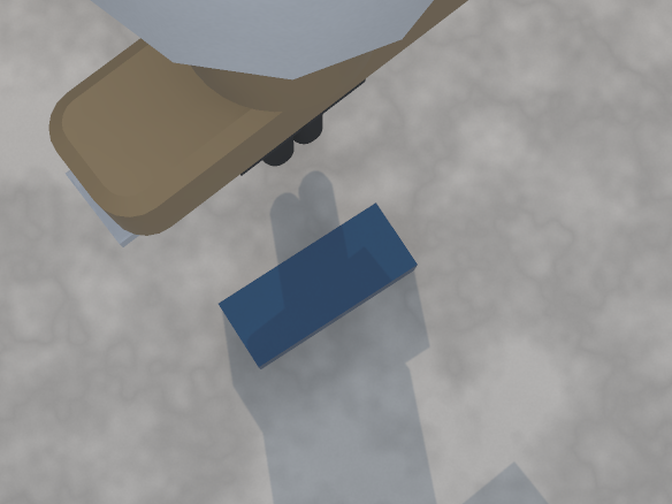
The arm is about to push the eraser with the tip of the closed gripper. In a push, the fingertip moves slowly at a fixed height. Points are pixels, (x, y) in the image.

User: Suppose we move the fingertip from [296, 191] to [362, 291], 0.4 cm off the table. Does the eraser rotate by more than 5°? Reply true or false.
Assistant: true
